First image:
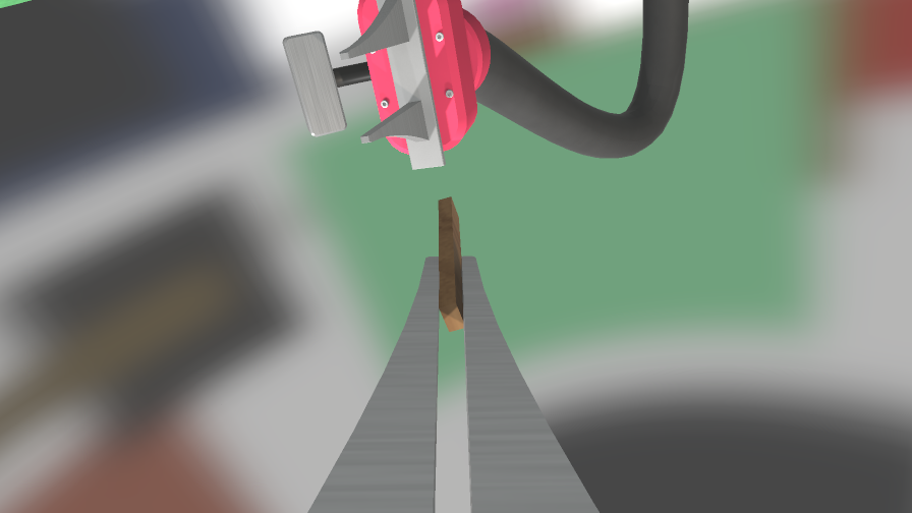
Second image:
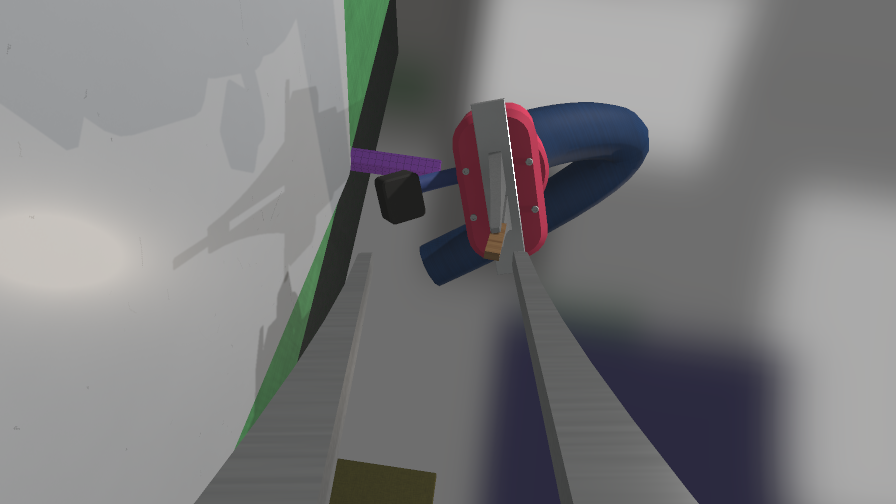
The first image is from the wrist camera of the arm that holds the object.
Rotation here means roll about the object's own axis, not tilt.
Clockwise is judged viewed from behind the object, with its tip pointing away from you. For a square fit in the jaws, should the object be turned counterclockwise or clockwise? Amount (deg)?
17° clockwise

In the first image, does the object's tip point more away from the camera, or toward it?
Away

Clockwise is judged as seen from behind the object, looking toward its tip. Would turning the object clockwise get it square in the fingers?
Yes

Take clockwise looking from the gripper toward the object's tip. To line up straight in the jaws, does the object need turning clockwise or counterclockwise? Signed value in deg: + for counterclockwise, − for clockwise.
-17

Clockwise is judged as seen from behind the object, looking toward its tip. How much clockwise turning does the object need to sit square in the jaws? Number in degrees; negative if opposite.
17
